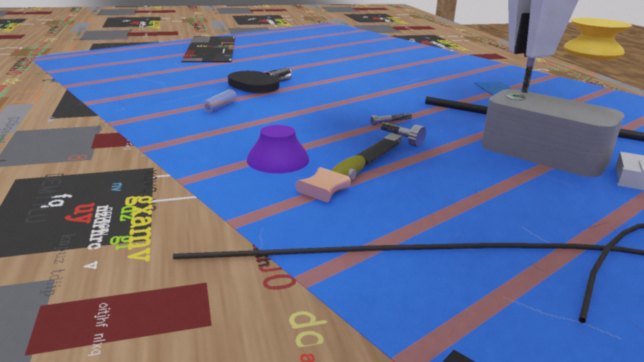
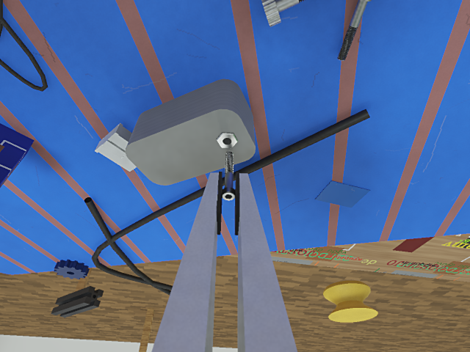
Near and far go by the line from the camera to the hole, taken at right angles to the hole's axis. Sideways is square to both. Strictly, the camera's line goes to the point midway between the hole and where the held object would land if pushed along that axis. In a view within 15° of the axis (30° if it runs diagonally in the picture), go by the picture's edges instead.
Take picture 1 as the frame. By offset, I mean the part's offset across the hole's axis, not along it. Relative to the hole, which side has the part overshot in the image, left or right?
Right
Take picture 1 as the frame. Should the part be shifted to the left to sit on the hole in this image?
Yes
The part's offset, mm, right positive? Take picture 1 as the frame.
3.8 mm
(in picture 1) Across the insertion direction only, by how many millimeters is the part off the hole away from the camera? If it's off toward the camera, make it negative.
+6.2 mm
